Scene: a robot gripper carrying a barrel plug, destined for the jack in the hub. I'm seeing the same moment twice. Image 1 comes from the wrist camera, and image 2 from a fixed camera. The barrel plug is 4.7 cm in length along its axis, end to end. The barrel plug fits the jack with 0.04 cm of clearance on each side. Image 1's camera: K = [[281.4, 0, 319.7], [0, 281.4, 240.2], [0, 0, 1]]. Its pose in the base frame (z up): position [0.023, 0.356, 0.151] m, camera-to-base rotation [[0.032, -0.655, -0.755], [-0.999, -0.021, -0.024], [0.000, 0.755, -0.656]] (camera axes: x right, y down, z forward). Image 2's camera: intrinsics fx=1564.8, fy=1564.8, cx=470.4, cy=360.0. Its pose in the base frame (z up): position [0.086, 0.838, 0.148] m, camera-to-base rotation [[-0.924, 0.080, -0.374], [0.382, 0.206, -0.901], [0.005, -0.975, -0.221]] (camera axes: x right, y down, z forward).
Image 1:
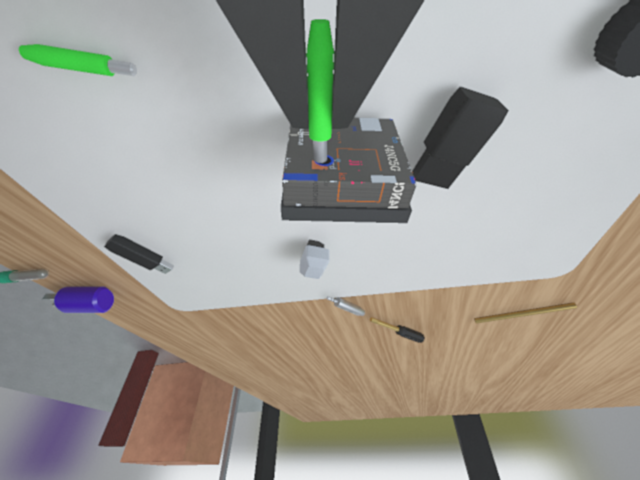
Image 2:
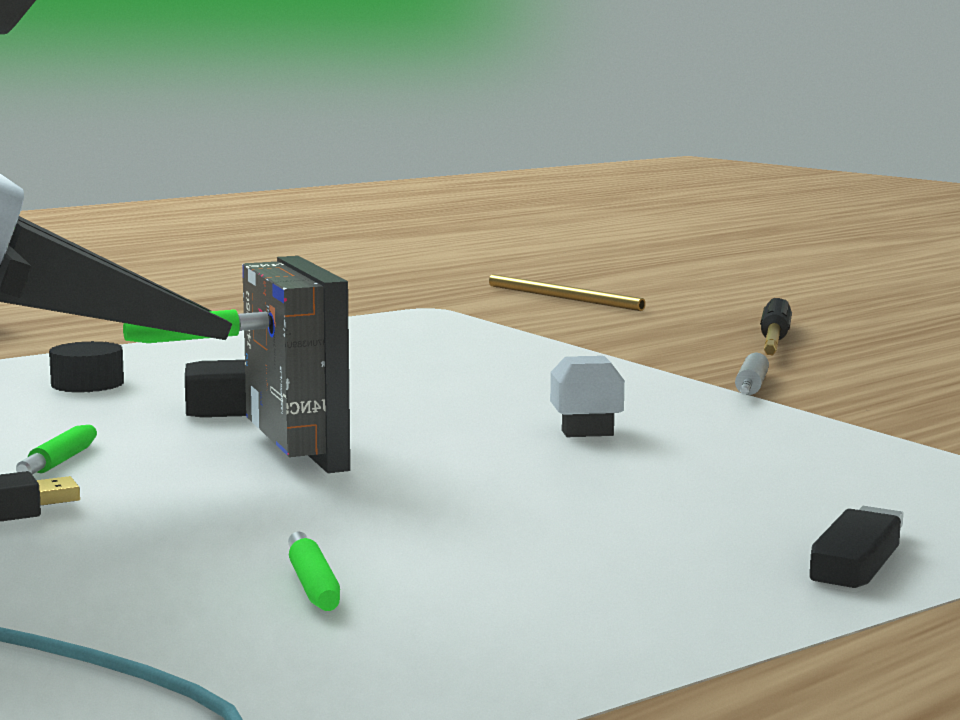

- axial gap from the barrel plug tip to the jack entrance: 1.2 mm
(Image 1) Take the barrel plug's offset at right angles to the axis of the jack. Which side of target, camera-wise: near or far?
Near.
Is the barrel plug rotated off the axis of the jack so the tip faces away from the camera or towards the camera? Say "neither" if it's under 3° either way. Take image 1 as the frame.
neither
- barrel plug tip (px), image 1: (320, 160)
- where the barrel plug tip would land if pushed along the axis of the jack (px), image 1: (320, 163)
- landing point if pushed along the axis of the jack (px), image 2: (272, 319)
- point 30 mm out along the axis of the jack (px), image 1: (327, 84)
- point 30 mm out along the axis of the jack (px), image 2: (179, 331)
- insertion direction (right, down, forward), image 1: [-0.03, 0.66, 0.75]
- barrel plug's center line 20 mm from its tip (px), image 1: (320, 112)
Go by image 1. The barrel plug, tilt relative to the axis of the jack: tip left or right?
right
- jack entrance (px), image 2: (271, 324)
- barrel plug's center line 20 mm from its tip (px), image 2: (208, 324)
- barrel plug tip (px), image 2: (268, 319)
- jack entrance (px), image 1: (324, 160)
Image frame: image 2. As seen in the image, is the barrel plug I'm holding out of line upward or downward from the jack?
upward
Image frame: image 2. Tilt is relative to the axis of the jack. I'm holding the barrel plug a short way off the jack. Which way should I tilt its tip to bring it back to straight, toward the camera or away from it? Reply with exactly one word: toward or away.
toward
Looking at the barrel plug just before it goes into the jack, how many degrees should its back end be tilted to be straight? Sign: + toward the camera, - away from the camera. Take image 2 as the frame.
-2°
